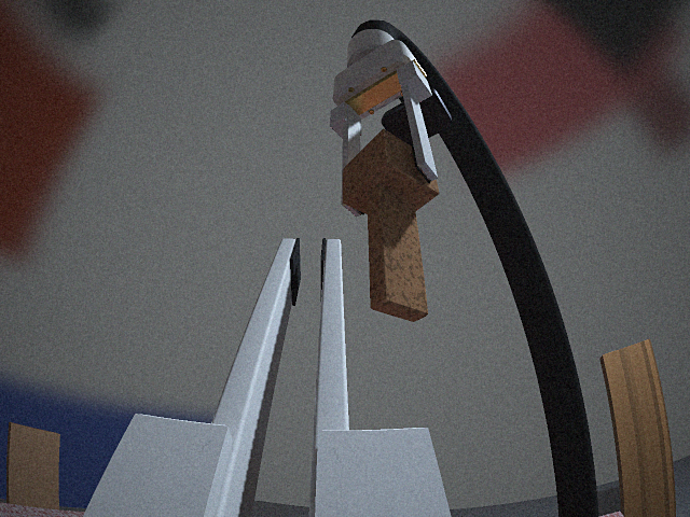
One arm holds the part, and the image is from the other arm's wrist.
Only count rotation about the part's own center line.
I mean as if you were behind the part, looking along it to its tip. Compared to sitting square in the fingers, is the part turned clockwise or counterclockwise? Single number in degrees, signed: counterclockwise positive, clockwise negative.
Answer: -16.3
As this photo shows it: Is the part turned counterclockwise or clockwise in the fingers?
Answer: Counterclockwise
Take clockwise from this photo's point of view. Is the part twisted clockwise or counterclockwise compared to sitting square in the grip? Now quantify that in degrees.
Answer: 16.3 degrees counterclockwise
